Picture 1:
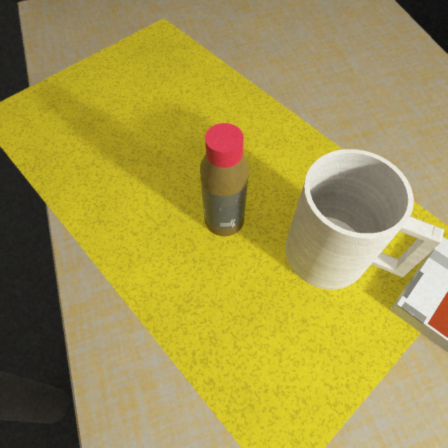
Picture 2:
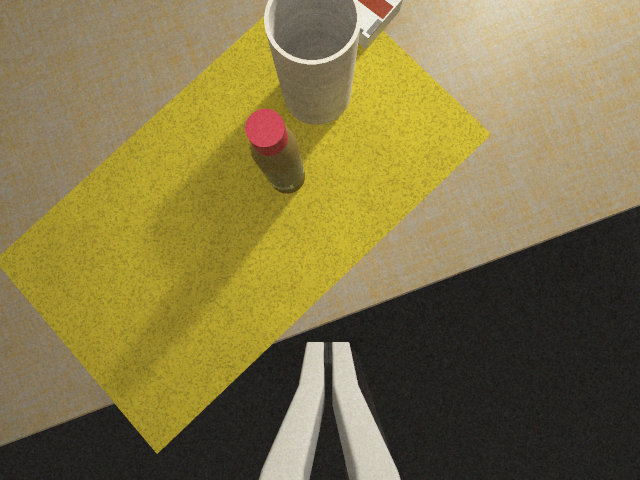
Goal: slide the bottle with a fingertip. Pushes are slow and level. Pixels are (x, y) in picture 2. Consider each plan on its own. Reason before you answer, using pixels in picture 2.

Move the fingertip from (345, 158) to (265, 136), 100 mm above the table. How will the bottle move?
Center of mass: (279, 159)
The push is 100 mm up, and the edge of the base is 20 mm past the center of mass.
Tipping takes table friction over about 0.2, and most tables have more.
Answer: It starts to tip over.

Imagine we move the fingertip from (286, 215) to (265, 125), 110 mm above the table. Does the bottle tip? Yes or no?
Center of mass: (279, 159)
The push is 110 mm up, and the edge of the base is 20 mm past the center of mass.
Tipping takes table friction over about 0.2, and most tables have more.
Answer: Yes
